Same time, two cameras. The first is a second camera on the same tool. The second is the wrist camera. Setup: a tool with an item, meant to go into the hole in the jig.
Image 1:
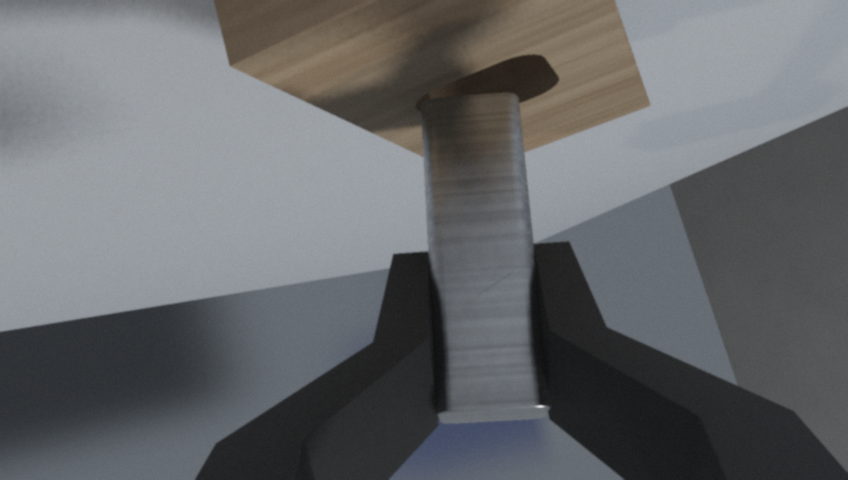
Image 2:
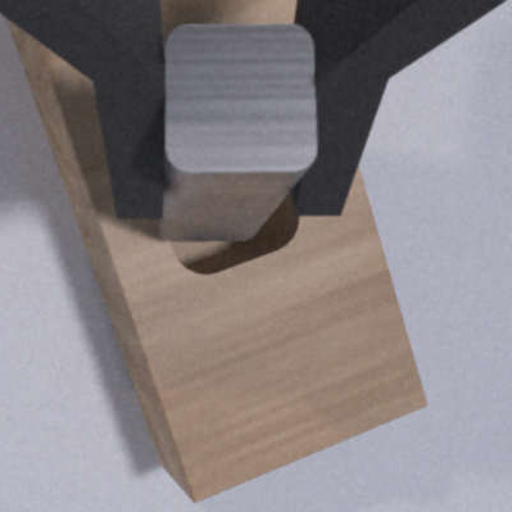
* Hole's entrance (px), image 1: [489, 93]

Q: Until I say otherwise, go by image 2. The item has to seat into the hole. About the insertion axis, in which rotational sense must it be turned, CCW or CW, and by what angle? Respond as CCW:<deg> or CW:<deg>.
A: CCW:19

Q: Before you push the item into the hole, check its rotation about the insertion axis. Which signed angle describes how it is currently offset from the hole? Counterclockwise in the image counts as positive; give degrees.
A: -19°
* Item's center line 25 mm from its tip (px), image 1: [480, 252]

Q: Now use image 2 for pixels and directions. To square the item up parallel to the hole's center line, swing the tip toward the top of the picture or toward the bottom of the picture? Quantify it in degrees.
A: Up, 11°

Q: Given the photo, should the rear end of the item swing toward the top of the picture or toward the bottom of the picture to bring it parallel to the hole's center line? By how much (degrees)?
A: Down, 11°
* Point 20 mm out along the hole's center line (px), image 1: [521, 198]
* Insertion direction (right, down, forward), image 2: [-0.23, -0.10, 0.97]
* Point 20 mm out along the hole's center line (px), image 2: [266, 194]
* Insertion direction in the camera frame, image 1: [-0.26, -0.95, 0.17]
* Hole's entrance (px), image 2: [226, 196]

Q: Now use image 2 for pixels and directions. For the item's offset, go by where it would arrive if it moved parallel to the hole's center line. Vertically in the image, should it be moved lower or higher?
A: Lower

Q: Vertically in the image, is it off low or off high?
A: High

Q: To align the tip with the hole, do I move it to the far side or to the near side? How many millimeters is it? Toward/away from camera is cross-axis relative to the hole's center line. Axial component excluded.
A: Far side, 4.6 mm

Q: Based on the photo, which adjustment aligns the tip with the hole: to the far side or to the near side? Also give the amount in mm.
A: Far side, 4.6 mm
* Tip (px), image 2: [207, 191]
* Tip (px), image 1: [470, 119]
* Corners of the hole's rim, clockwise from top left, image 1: [404, 101], [537, 46], [565, 85], [451, 130]
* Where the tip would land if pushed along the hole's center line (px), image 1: [464, 98]
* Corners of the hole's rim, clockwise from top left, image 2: [140, 151], [268, 108], [308, 239], [184, 284]

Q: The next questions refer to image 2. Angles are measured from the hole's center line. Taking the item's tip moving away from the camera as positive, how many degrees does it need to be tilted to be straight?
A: -11°

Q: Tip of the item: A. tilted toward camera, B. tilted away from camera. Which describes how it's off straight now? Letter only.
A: B
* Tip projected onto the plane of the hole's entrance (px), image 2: [200, 192]

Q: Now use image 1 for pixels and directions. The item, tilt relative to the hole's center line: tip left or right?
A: Right

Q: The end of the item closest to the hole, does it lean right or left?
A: It leans right.
